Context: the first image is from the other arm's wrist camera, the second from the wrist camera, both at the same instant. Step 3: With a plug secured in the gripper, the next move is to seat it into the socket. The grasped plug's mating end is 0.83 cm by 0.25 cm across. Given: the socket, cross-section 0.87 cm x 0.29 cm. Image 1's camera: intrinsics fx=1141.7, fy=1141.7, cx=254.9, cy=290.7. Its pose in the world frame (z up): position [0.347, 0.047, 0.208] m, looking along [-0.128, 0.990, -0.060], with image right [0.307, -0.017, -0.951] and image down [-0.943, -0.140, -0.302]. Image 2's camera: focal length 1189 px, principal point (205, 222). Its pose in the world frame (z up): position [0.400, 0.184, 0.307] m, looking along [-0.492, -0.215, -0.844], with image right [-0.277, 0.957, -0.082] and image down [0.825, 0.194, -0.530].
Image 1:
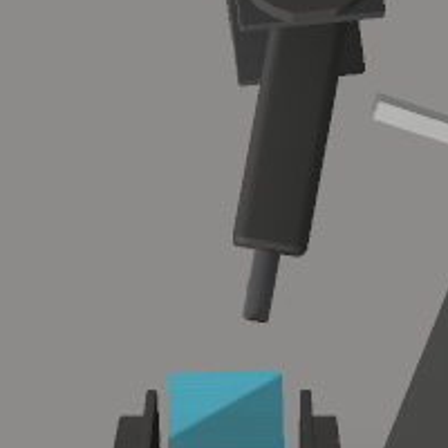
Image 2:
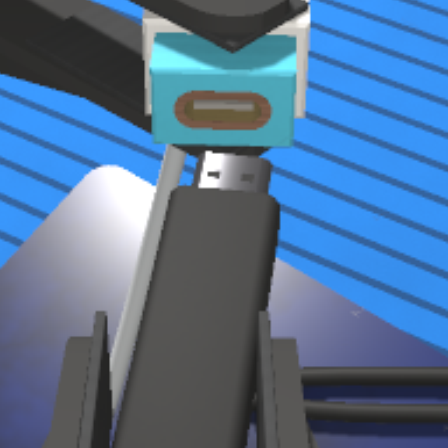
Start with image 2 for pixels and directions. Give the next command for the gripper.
Swing the plug's back end 6° right and 12° to the near side, pivoting on its tip. Shift the plug 1.7 mm left and 3.0 mm to the near side. Then guide it straight in.
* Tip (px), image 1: (254, 320)
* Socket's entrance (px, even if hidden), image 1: (224, 374)
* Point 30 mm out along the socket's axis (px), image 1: (218, 69)
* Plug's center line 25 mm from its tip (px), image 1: (300, 69)
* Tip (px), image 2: (235, 160)
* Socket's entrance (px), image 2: (222, 110)
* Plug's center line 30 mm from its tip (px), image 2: (190, 395)
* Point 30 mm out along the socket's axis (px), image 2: (209, 293)
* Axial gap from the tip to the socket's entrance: 5.3 mm
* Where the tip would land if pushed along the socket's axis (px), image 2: (236, 133)
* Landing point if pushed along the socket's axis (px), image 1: (255, 374)

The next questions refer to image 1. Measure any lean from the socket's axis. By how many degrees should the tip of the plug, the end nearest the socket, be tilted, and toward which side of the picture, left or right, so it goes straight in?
12° to the right

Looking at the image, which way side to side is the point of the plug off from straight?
Left
